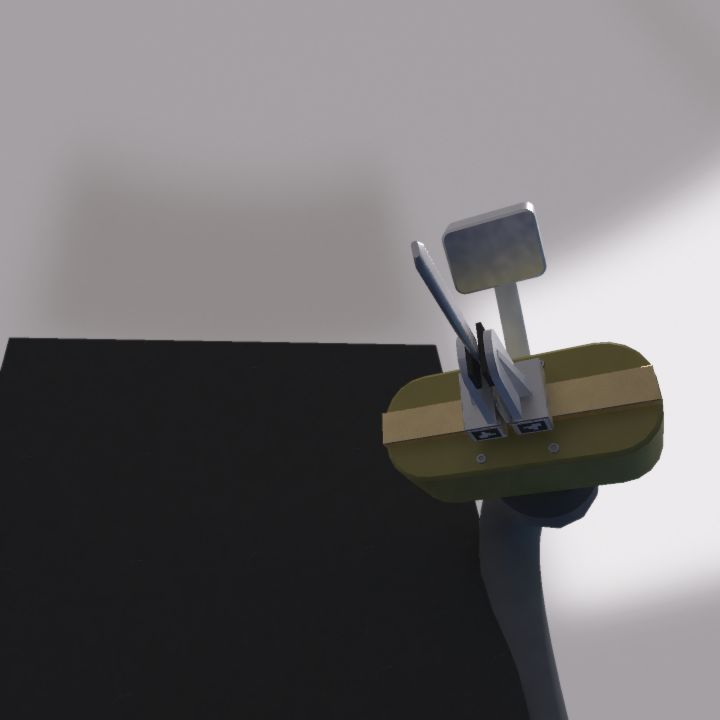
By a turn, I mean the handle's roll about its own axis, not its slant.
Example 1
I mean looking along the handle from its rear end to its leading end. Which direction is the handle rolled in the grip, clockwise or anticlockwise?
Clockwise
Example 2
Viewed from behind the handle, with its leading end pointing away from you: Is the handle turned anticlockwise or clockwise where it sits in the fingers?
Clockwise
